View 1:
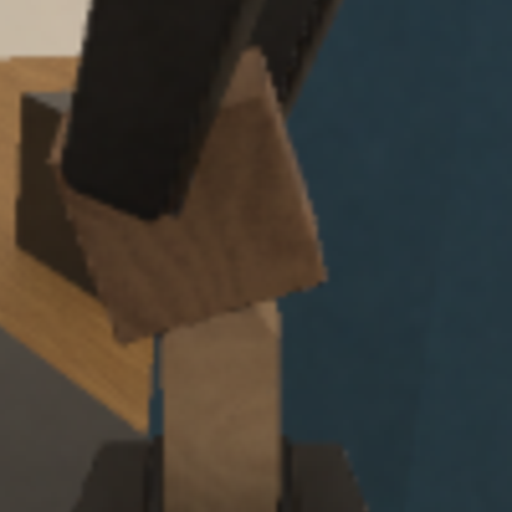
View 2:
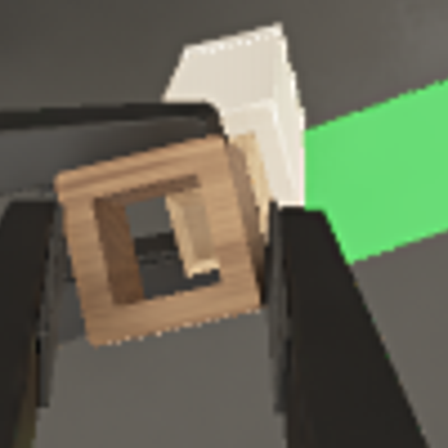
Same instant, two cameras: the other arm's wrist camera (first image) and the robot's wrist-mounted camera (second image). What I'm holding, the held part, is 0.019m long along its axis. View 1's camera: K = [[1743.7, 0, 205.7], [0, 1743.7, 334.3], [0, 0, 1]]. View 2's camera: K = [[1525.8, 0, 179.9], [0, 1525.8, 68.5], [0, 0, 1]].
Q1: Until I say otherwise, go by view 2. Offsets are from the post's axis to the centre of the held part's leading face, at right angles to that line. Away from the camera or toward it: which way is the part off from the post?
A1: away

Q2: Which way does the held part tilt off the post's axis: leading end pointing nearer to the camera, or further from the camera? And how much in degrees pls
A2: further, 15.8°

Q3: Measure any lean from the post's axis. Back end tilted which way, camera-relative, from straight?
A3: Toward the camera.

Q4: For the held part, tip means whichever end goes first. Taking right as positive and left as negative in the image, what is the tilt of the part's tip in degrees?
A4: 9.5°

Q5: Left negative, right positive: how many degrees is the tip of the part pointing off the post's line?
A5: 9.5°

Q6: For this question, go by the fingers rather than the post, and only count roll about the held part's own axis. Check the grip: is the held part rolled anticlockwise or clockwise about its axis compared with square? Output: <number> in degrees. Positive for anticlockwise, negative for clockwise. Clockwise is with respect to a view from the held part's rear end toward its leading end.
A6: 14.6
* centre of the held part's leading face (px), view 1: (220, 279)
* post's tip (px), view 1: (221, 301)
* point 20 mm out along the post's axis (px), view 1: (221, 106)
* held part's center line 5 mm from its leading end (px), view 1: (204, 233)
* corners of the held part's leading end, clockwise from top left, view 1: (126, 276), (314, 217), (327, 283), (116, 348)
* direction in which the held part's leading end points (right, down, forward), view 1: [0.31, 0.89, 0.34]
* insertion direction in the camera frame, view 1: [0.00, 0.94, 0.34]
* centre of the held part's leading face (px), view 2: (184, 243)
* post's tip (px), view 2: (217, 228)
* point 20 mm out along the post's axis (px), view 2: (208, 276)
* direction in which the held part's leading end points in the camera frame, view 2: [0.18, 0.13, 0.98]
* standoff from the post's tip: 3.7 mm
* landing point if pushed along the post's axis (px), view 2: (186, 235)
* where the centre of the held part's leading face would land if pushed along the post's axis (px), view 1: (220, 315)

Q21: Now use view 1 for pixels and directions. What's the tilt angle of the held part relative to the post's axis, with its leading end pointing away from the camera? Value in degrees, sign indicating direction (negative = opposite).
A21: 1.5

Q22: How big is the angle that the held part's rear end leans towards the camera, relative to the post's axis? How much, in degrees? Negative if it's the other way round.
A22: 1.5

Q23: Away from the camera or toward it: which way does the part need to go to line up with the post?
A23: away

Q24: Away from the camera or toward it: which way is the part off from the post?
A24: toward
